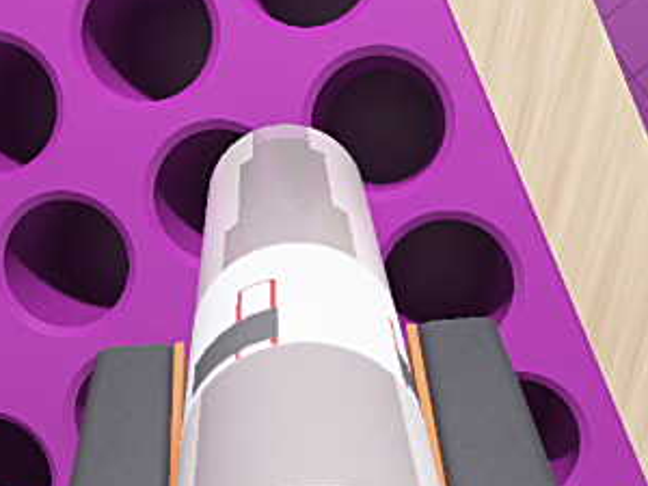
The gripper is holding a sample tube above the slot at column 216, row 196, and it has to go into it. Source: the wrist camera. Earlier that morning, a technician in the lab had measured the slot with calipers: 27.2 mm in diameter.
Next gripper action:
Tilt the sample tube's back end 6.6° left and 16.1° up in the image, pivoting on its tip. Shift the sample tube 18.2 mm left and 1.5 mm down in the image. Then slide it straight in.
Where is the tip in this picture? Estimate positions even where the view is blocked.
(285, 198)
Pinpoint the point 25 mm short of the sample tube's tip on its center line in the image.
(289, 252)
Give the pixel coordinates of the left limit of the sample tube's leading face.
(216, 201)
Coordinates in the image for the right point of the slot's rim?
(282, 196)
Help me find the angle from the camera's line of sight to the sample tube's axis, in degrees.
18.8
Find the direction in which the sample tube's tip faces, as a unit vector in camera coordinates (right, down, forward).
[-0.01, -0.43, 0.90]
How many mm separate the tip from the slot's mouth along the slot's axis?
Unclear when looking along the axis: about 23 to 49 mm. A look from the side would settle it.
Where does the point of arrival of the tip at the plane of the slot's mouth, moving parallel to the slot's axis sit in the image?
(305, 188)
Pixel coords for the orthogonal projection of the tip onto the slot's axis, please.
(179, 207)
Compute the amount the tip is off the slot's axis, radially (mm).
18.3
